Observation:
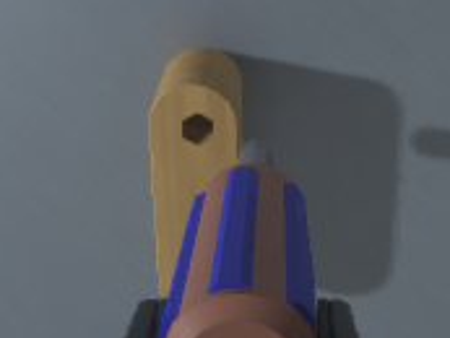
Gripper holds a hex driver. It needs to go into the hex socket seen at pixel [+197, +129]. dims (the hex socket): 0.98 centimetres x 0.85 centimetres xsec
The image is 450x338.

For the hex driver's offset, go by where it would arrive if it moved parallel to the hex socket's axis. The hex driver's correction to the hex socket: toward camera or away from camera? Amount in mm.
Toward camera, 4.9 mm.
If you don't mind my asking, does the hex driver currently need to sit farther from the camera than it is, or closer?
closer
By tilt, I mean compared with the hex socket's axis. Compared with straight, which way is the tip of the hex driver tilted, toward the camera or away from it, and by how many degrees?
Away from the camera, 7°
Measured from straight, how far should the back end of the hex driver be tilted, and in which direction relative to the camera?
7°, away from the camera
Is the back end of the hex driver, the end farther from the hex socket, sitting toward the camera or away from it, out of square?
Toward the camera
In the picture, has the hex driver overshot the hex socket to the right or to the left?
It has overshot to the right.
